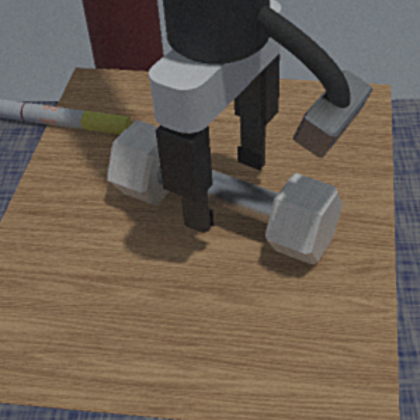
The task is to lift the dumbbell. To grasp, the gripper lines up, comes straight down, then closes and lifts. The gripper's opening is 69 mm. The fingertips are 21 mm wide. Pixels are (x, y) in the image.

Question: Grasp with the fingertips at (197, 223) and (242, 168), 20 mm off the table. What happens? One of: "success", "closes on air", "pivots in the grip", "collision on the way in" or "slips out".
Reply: success
